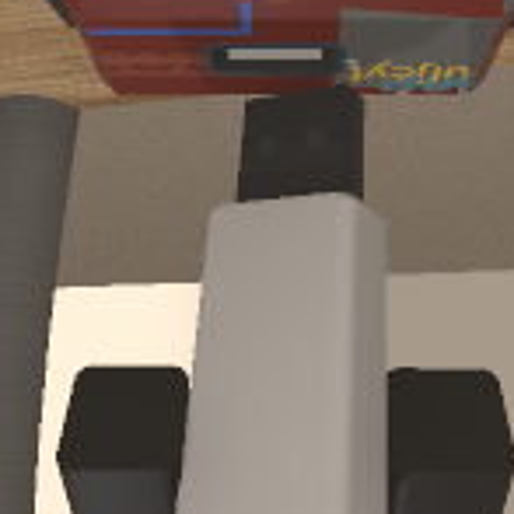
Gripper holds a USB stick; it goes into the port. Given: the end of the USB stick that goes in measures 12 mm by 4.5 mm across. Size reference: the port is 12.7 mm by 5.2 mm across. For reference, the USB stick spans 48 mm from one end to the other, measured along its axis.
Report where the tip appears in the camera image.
[304, 99]
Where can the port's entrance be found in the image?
[275, 59]
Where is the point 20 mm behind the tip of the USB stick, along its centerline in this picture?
[293, 297]
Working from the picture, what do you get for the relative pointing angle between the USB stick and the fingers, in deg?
64
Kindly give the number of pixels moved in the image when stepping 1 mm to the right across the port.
9.7
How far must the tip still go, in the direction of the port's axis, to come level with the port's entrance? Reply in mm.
2.8 mm
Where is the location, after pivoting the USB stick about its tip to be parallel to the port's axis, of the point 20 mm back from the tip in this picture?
[305, 298]
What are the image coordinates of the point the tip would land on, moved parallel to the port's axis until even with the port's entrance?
[304, 74]
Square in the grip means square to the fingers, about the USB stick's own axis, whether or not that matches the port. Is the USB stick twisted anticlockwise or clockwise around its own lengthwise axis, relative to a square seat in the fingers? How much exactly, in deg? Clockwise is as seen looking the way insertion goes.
28° anticlockwise
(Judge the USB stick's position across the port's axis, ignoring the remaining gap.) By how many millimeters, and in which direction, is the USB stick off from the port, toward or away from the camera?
3.5 mm away from the camera
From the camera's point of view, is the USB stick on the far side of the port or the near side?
The far side
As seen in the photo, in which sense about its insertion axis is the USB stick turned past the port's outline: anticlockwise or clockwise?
anticlockwise
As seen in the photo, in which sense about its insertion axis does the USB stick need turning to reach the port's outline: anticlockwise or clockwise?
clockwise
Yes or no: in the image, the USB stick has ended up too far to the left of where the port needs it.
No
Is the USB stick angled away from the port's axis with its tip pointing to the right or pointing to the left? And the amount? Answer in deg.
3° right
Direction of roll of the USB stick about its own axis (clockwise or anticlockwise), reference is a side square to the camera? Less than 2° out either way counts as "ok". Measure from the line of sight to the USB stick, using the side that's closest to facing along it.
Anticlockwise
